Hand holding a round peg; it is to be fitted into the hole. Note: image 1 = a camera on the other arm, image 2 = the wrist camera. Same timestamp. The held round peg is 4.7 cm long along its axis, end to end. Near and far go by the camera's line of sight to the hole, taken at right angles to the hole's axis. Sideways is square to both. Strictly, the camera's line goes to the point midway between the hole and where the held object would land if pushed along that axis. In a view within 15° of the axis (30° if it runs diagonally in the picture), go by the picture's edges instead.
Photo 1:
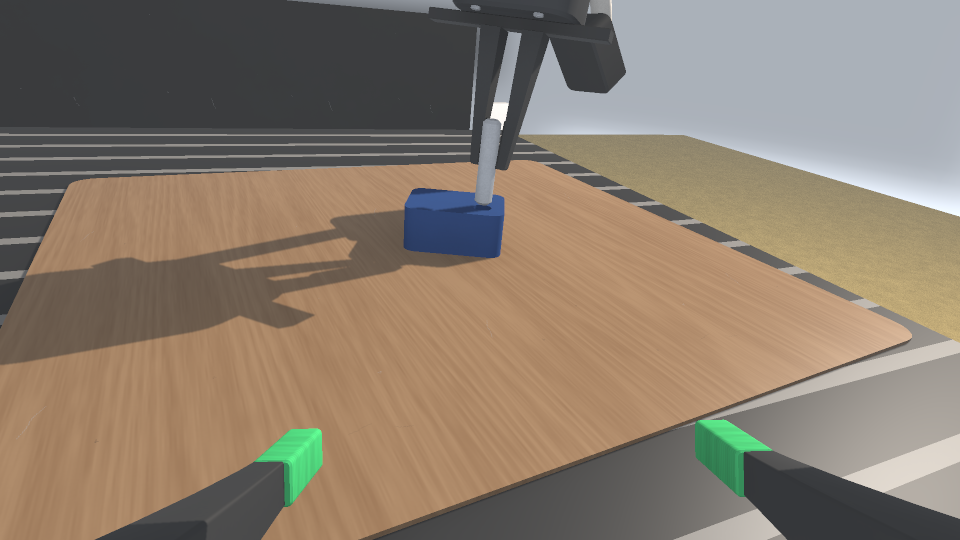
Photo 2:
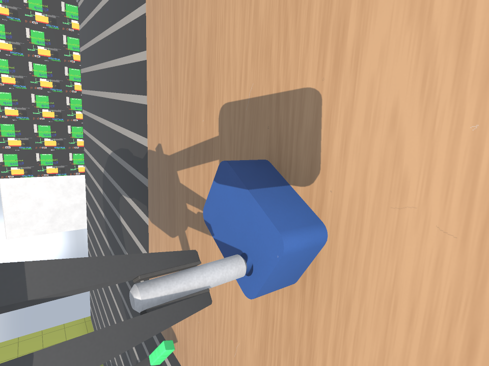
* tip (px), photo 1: (482, 203)
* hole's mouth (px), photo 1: (482, 207)
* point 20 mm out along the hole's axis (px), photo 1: (485, 173)
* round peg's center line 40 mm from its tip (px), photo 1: (491, 133)
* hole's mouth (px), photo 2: (246, 264)
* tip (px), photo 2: (242, 264)
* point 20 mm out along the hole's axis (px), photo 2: (206, 275)
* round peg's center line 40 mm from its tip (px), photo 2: (153, 293)
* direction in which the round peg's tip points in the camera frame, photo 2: [0.80, -0.09, 0.59]
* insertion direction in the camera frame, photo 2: [0.81, -0.07, 0.58]
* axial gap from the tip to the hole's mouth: 2.3 mm
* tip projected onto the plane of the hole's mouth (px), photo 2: (246, 263)
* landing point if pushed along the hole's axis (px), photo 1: (482, 207)

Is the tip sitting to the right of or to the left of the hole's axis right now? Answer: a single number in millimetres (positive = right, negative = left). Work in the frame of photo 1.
+0.1

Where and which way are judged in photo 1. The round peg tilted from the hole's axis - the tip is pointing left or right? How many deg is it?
left, 2 degrees

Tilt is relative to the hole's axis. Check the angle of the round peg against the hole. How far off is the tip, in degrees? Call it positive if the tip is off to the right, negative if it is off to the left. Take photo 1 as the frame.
-2°

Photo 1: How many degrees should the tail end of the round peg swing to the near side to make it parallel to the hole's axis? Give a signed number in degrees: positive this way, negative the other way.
-1

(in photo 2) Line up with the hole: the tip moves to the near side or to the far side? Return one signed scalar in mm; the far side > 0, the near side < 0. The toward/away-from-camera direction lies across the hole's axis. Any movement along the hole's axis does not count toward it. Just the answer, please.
+0.7
